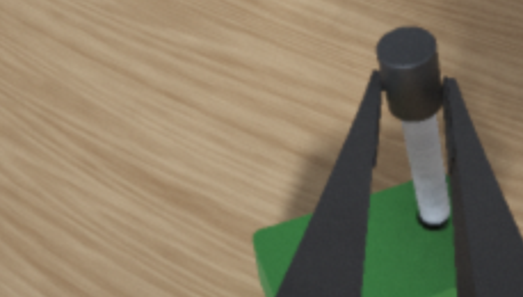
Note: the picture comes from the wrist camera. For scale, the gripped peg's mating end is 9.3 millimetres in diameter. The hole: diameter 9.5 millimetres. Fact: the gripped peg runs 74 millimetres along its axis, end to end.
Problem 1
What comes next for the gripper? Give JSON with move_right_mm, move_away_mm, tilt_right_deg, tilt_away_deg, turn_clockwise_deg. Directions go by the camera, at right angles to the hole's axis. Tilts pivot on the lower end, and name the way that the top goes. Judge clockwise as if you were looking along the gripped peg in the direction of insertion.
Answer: {"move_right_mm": 0.0, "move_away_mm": 0.0, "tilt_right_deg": 14, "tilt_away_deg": 0, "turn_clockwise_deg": 0}

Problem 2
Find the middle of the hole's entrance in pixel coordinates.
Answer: (433, 216)

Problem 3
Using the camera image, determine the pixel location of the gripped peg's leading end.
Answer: (435, 212)

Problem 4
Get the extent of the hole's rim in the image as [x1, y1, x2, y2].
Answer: [418, 203, 448, 229]

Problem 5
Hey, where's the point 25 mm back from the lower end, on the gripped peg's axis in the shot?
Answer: (427, 166)

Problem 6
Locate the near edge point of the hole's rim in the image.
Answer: (430, 229)

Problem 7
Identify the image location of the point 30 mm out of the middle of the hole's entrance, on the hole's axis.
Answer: (448, 166)

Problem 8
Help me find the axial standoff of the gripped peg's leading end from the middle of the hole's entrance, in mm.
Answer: 3.0

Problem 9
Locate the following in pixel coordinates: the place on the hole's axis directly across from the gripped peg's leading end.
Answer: (435, 212)

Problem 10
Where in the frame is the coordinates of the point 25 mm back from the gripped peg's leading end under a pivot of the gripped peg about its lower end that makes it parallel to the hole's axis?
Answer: (447, 170)

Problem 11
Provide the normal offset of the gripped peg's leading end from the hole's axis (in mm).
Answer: 0.0

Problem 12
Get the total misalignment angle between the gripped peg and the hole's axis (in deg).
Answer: 14
